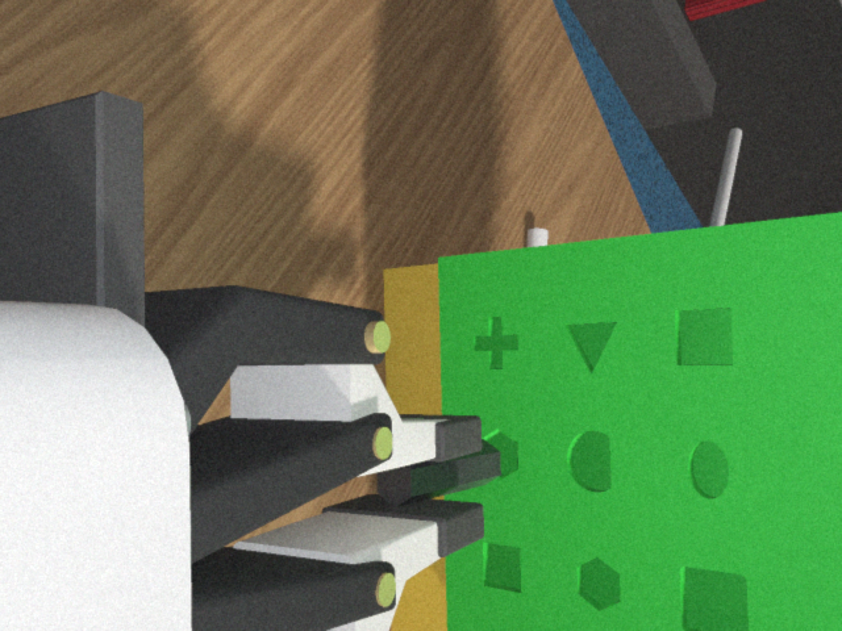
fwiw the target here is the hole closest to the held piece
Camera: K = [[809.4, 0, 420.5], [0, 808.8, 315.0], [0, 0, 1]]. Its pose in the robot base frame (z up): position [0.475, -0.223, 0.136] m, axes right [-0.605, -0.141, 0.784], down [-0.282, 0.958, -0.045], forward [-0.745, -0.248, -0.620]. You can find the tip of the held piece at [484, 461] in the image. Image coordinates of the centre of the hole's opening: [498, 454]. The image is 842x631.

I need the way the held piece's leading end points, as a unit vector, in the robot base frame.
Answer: [-0.96, -0.27, 0.03]

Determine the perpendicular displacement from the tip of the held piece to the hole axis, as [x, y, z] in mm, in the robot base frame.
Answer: [0.2, -0.8, 0.0]

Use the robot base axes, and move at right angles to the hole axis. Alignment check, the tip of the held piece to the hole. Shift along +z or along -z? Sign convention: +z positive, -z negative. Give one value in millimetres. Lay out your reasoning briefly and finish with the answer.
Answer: Move toward the bottom of the picture ≈ -0.8 mm, along [-0.26, 0.94, 0.24]
Move to the far side ≈ -0.2 mm, along [-0.06, 0.23, -0.97]
z: -0.8 × 0.24 + -0.2 × -0.97 = 0.0 mm
=> 0.0

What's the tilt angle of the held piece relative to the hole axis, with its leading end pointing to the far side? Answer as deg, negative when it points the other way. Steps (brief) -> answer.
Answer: Leading end at [484, 461]
20 mm back along its center line: [420, 475]
If it were straight, that would be at [423, 475]
The difference has a component of 2.6 px to the far side
At about 4.19 px/mm, that's 2.6 / 4.19 = 0.6 mm
Its tail end leans asin(0.6 / 20) = 2° that way, so its leading end points to the near side
=> -2

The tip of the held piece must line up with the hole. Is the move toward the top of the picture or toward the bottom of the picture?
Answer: up

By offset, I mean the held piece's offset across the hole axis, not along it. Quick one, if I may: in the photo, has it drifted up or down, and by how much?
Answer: Down, 0.8 mm

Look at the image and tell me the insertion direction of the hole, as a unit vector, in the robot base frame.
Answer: [-0.96, -0.26, 0.00]

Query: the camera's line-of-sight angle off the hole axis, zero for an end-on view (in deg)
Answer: 34

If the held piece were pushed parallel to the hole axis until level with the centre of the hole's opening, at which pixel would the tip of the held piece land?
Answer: [498, 458]
